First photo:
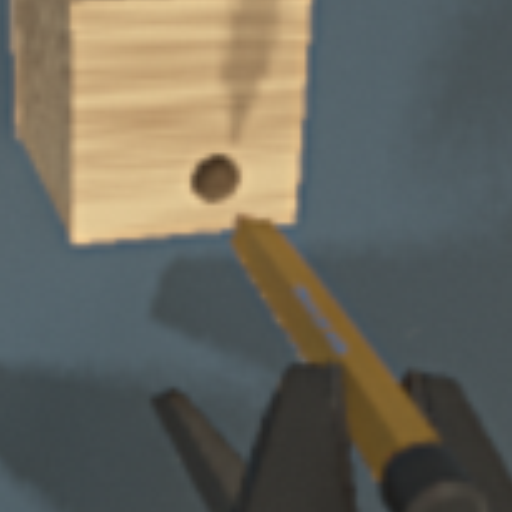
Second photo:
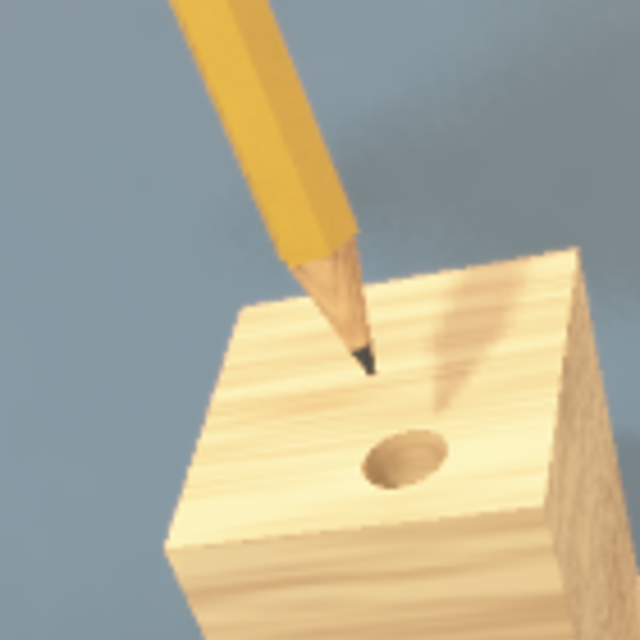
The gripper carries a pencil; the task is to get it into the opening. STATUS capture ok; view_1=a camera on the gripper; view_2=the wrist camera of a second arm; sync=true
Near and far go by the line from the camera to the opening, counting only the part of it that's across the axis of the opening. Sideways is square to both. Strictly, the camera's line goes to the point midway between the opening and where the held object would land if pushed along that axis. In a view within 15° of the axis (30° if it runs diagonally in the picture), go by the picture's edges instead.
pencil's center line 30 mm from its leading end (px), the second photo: [244, 64]
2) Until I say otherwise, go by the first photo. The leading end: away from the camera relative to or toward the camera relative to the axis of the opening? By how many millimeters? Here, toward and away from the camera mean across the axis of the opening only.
away, 1 mm
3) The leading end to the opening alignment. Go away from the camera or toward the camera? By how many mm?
toward, 1 mm
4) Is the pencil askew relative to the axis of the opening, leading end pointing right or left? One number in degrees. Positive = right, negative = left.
1
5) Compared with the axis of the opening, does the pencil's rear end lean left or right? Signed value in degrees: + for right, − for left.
-1
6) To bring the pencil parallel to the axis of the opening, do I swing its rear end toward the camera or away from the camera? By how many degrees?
away, 12°
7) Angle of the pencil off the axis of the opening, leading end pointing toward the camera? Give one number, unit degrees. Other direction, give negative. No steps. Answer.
-12
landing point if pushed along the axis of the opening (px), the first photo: [214, 186]
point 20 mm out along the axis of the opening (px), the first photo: [258, 231]
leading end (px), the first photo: [237, 215]
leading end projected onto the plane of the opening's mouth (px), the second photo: [400, 467]
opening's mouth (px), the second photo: [404, 458]
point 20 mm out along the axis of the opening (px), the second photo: [352, 287]
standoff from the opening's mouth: 11 mm
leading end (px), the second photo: [372, 374]
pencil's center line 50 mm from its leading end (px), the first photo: [320, 333]
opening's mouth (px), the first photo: [215, 179]
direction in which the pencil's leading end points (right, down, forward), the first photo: [0.02, -0.38, 0.92]
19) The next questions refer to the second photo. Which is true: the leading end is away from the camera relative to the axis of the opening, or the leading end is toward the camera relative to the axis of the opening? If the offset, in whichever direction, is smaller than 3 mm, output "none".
none
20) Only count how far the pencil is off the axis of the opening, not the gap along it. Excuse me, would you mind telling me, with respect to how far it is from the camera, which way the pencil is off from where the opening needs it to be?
Too near the camera
